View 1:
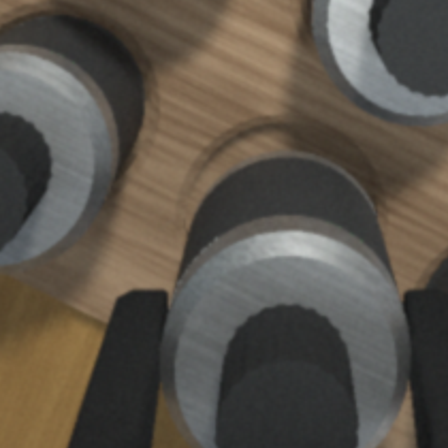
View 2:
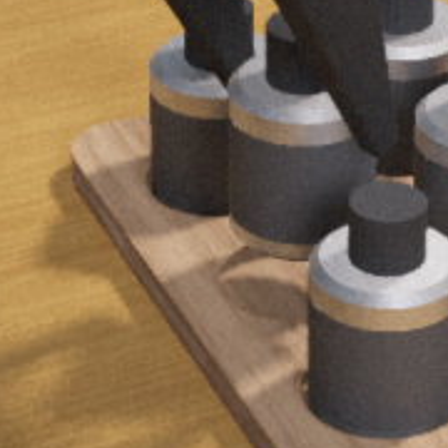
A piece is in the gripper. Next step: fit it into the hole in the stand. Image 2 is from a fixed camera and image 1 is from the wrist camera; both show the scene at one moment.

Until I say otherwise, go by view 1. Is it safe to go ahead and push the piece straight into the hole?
Yes. It's lined up and straight, so push it straight in.
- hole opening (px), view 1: (281, 222)
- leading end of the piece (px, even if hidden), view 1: (284, 243)
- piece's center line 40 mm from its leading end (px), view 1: (286, 394)
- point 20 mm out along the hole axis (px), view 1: (281, 276)
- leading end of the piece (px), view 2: (301, 227)
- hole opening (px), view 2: (297, 272)
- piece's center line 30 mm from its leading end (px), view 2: (302, 98)
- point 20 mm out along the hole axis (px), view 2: (297, 189)
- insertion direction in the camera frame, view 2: [-0.01, 0.90, 0.45]
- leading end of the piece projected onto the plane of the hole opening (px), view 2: (301, 271)
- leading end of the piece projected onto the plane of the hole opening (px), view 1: (284, 216)
